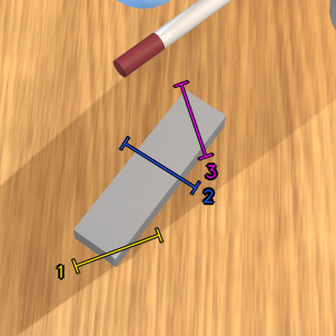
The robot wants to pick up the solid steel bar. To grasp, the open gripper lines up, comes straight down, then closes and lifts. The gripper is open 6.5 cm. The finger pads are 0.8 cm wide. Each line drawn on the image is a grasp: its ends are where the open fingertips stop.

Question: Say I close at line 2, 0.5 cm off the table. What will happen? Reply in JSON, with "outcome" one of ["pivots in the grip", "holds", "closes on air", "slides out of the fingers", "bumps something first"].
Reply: {"outcome": "holds"}
